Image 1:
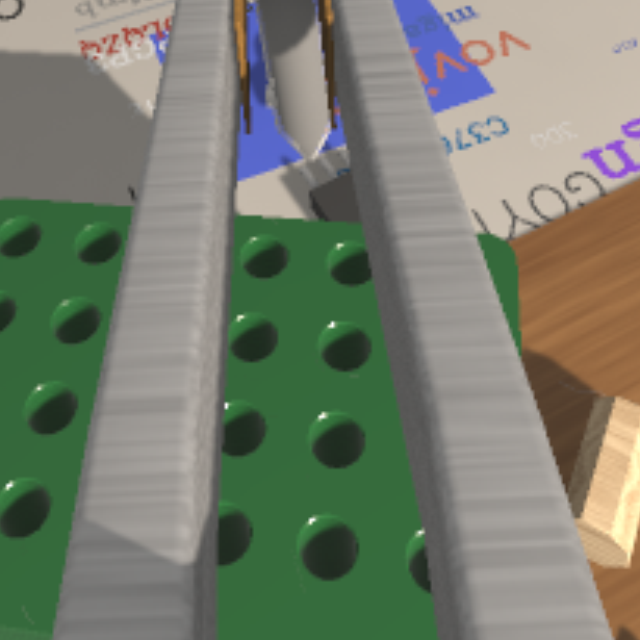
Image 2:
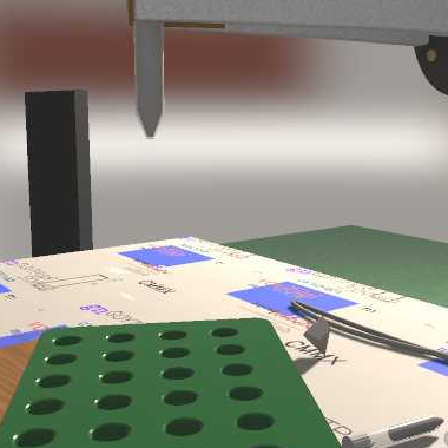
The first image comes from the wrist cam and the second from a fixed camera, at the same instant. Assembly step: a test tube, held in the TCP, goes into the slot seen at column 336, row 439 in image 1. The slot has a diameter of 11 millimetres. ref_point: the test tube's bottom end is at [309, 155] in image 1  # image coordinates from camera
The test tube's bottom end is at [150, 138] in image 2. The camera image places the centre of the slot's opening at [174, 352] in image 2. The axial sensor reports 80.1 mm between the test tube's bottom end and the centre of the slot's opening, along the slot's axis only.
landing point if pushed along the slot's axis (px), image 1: [333, 404]
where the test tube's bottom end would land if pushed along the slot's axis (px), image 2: [155, 355]
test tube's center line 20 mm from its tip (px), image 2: [149, 82]
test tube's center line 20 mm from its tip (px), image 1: [298, 75]
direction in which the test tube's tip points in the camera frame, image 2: [-0.01, 0.99, 0.16]
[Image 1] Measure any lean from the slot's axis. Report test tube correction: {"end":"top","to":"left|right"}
{"end":"top","to":"right"}
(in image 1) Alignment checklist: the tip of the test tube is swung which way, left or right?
right
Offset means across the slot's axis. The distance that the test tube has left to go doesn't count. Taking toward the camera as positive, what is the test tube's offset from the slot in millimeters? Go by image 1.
-7 mm
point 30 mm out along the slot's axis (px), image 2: [173, 274]
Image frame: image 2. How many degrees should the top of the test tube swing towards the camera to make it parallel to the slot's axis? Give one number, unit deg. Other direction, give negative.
-2.0
